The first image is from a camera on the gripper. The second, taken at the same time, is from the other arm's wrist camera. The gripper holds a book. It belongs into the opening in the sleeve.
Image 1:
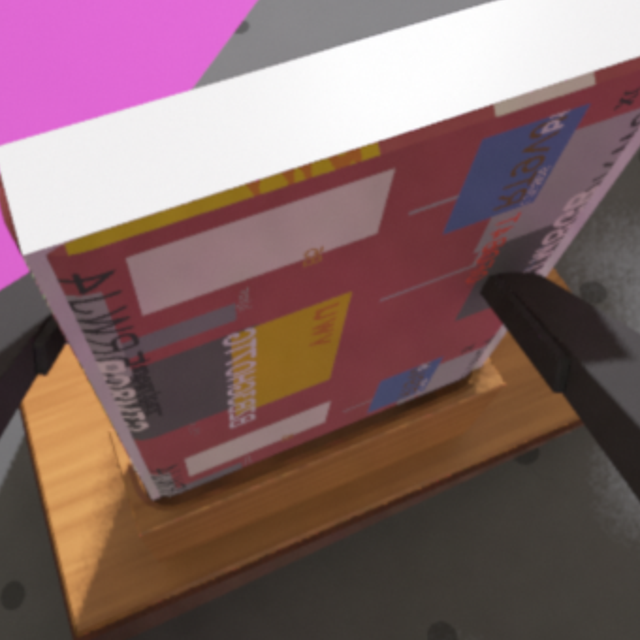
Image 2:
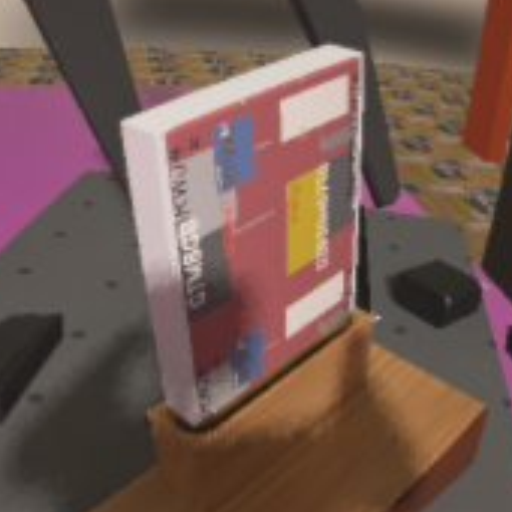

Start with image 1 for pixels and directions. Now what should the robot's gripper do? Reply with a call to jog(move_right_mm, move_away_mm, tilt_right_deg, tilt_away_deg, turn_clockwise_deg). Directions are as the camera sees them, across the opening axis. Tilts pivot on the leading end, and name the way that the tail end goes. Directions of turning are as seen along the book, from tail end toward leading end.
jog(0.2, 0.3, 0, 0, 0)

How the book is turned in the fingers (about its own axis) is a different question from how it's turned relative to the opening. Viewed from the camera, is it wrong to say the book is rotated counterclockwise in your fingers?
No

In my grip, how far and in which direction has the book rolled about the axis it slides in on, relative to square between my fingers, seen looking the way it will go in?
24° counterclockwise

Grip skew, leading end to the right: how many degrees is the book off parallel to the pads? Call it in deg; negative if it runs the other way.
0
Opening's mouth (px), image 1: [310, 406]
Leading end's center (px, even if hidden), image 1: [310, 403]
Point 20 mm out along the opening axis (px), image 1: [317, 371]
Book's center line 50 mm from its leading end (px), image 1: [333, 291]
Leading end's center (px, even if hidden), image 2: [268, 353]
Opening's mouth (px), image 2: [267, 360]
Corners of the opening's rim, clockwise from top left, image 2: [161, 410], [325, 296], [360, 315], [196, 438]
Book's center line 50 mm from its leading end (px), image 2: [262, 223]
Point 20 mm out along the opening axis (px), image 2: [266, 313]
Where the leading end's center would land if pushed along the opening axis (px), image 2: [268, 359]
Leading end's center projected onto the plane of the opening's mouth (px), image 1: [309, 408]
